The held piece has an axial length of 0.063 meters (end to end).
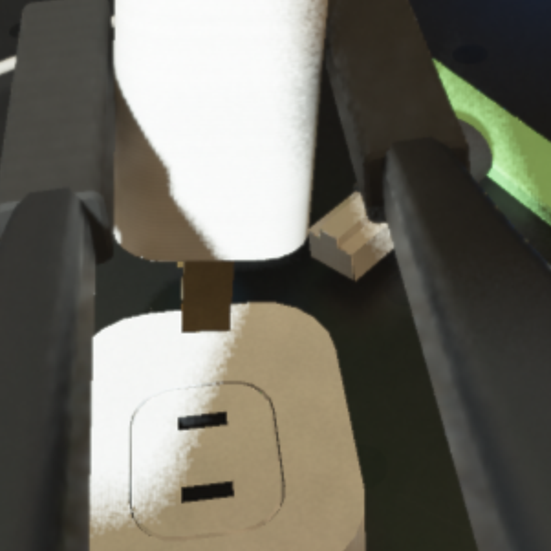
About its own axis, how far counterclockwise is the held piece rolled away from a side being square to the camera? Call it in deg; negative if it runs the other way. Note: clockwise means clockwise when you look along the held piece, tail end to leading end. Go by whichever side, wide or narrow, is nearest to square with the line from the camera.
5
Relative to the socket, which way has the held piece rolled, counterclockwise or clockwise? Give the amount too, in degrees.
0°
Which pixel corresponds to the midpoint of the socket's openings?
(204, 455)
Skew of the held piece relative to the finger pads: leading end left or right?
left
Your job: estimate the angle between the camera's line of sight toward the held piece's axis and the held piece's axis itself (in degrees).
49
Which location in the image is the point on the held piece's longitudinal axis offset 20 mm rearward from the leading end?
(207, 173)
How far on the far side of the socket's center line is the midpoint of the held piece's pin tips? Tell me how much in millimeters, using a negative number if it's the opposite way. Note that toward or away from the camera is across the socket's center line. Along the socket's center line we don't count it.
-1.6
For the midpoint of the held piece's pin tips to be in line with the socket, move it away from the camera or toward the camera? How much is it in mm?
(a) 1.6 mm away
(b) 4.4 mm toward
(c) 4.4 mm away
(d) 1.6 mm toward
a
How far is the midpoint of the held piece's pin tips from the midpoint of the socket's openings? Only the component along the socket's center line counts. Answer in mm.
31.4 mm
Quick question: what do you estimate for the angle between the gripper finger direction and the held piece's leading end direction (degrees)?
91
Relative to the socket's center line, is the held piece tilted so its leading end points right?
no
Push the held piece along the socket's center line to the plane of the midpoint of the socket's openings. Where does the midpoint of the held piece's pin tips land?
(217, 462)
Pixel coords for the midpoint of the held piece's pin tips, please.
(202, 296)
